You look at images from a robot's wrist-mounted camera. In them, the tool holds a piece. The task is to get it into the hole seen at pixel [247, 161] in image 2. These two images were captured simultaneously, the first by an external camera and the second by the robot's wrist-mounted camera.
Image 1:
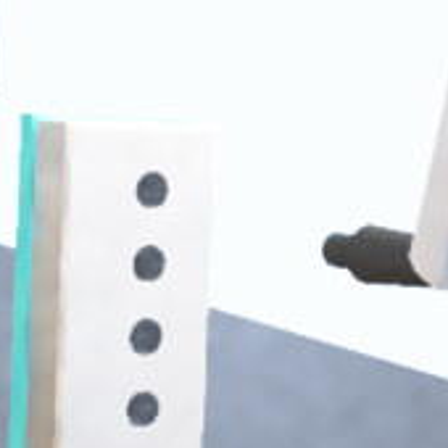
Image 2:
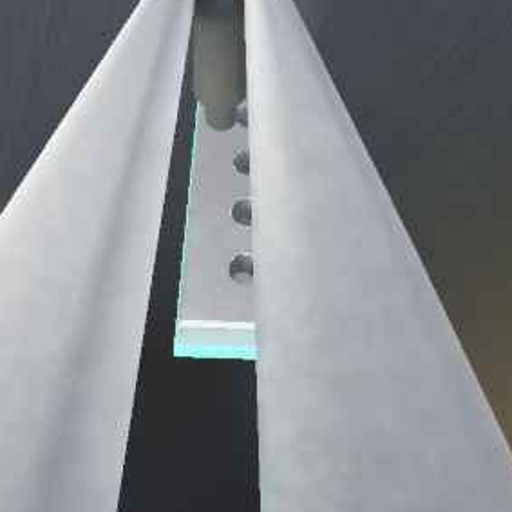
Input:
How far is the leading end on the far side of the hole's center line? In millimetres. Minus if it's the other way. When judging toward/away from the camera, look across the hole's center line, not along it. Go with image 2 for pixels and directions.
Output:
-19.8

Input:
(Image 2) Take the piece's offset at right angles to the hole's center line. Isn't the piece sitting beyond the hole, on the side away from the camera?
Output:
No

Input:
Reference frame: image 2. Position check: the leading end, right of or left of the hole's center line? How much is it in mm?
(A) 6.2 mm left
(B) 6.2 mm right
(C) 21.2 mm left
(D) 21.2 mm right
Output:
A

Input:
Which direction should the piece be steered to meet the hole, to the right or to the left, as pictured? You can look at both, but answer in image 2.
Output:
It should be steered to the right.
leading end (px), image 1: [334, 249]
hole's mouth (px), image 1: [146, 337]
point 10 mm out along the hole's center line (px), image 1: [176, 343]
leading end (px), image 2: [221, 117]
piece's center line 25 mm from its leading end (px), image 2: [220, 26]
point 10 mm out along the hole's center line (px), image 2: [249, 138]
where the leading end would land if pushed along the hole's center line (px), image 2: [216, 238]
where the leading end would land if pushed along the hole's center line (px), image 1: [182, 228]
